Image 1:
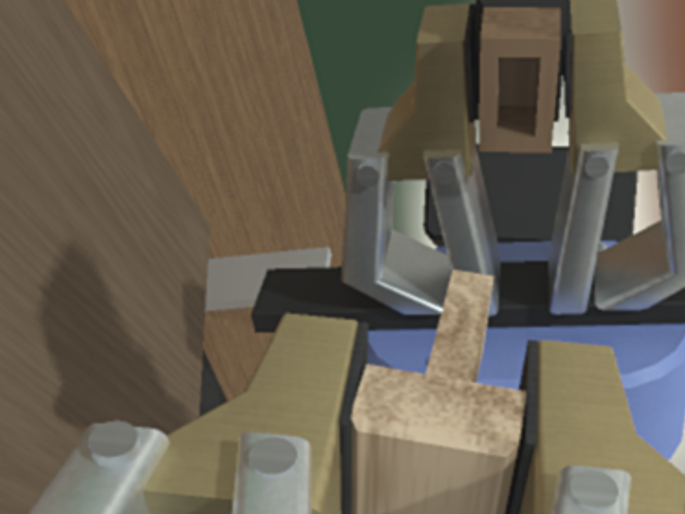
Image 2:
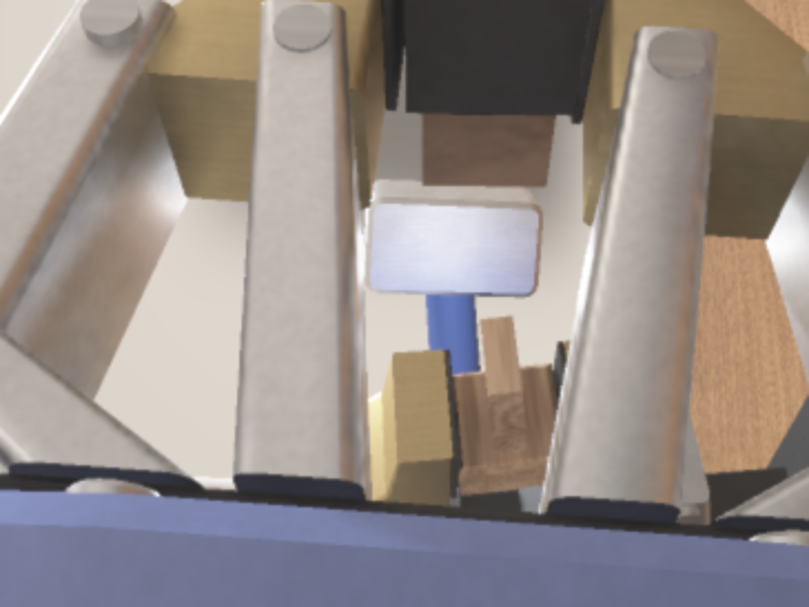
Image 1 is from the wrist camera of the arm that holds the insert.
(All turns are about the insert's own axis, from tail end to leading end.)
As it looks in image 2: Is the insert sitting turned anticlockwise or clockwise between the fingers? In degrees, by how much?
0 degrees
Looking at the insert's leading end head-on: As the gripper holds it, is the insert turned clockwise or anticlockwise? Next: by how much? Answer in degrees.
0 degrees
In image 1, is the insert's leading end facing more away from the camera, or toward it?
away
